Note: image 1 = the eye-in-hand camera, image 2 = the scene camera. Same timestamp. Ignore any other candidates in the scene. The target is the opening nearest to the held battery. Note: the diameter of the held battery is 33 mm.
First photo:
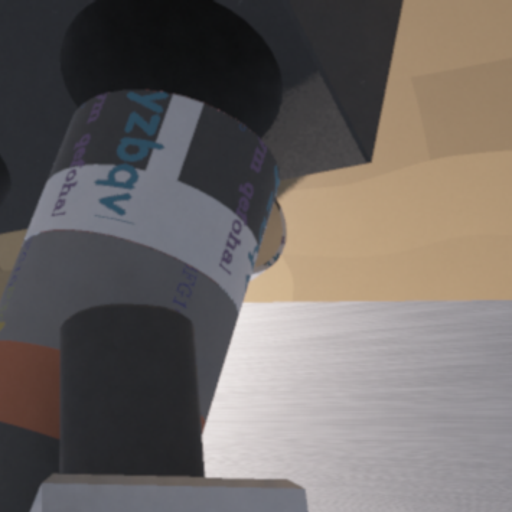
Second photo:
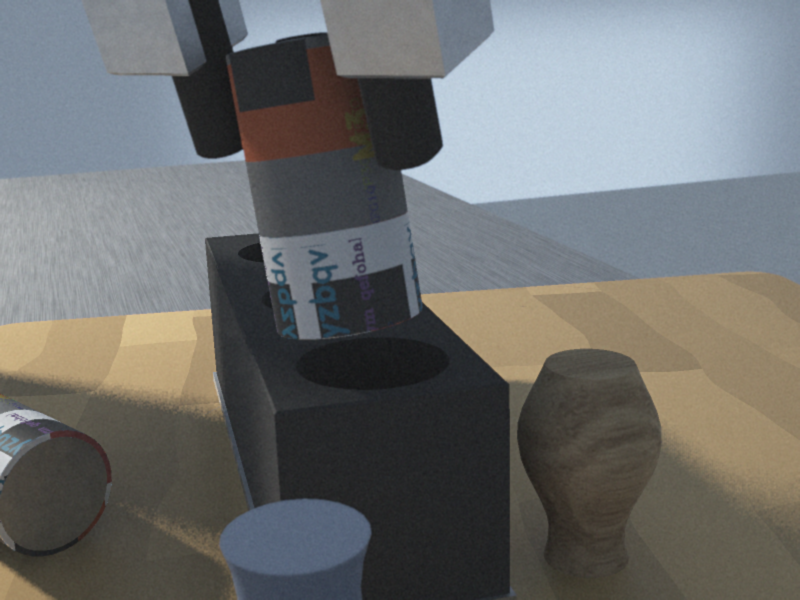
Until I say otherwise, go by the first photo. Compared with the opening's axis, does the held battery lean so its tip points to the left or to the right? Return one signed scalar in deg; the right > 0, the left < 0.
1
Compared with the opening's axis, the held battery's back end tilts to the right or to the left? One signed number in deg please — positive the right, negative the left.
-1
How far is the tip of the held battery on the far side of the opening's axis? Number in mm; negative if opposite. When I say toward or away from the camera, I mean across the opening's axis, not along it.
2.7
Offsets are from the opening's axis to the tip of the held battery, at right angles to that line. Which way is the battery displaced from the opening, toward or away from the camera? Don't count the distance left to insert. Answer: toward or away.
away
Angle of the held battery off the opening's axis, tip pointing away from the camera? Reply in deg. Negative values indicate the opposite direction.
-9
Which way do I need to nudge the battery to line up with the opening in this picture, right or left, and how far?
Left, 4.4 mm
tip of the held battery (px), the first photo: [172, 158]
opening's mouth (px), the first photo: [167, 85]
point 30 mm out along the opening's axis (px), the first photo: [112, 241]
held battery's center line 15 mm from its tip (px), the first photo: [142, 244]
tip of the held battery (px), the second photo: [350, 320]
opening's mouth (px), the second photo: [372, 361]
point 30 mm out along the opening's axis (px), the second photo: [367, 233]
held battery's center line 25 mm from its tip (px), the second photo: [331, 209]
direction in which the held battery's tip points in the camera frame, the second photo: [0.16, 0.97, 0.20]
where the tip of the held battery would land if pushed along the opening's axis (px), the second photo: [352, 366]
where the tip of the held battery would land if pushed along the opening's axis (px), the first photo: [189, 105]
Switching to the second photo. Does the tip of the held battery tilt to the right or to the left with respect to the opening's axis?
right
